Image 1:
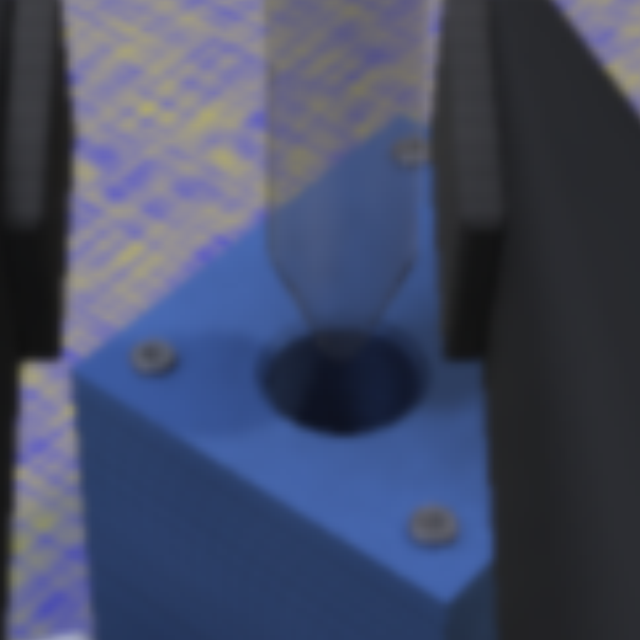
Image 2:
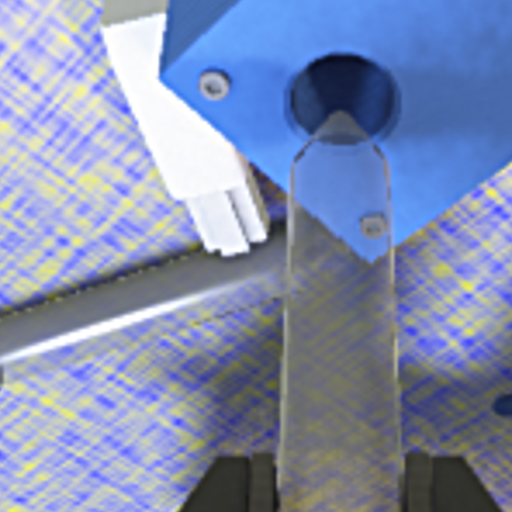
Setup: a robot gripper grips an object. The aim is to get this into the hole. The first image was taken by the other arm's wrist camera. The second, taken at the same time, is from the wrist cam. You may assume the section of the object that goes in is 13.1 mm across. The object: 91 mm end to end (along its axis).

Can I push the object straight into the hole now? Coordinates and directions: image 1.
Yes. It's lined up and straight, so guide it straight in.
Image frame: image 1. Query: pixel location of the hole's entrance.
[342, 372]
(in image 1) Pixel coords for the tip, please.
[340, 347]
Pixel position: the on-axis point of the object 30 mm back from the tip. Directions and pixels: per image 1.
[345, 77]
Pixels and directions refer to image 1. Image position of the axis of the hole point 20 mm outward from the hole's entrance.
[346, 203]
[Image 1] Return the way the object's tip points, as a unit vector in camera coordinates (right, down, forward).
[0.01, 0.79, 0.62]
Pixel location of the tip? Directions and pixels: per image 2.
[340, 121]
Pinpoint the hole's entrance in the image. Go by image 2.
[342, 105]
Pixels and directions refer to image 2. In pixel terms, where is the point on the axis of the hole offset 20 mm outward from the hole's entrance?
[342, 199]
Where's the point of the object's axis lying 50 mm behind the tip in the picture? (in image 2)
[340, 394]
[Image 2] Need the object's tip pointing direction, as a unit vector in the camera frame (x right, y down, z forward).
[0.00, -0.81, 0.58]
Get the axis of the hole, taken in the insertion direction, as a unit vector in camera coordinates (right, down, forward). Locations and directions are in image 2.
[0.00, -0.81, 0.58]
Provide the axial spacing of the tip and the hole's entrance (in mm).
3.4 mm
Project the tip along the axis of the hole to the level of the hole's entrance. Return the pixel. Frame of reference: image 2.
[340, 106]
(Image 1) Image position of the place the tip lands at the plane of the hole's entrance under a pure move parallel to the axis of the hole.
[339, 374]
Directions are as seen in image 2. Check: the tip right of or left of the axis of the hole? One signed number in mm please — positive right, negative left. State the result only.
-0.3
